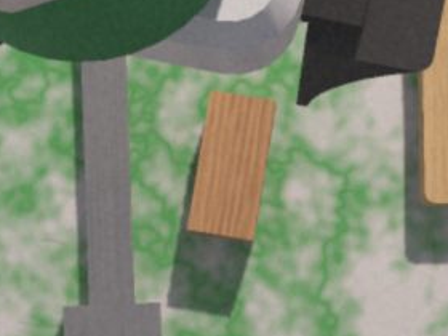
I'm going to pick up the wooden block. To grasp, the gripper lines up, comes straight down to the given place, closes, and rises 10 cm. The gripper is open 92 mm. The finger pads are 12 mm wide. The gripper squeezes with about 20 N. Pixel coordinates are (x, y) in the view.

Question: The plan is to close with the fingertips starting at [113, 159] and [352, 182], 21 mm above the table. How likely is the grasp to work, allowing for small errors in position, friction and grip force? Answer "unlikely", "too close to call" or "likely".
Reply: too close to call
